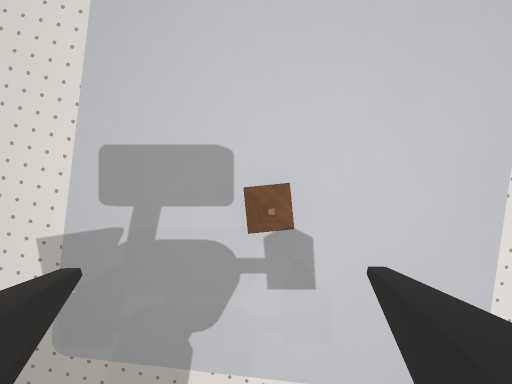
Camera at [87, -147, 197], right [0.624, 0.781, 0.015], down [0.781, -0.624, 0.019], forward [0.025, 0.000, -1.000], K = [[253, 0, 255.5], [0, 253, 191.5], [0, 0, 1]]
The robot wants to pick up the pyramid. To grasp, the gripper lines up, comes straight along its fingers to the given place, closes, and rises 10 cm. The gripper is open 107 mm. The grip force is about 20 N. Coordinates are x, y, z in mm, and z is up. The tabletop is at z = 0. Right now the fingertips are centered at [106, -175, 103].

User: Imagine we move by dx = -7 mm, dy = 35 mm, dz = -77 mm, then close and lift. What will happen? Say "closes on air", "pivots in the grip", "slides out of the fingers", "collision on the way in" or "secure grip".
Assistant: closes on air
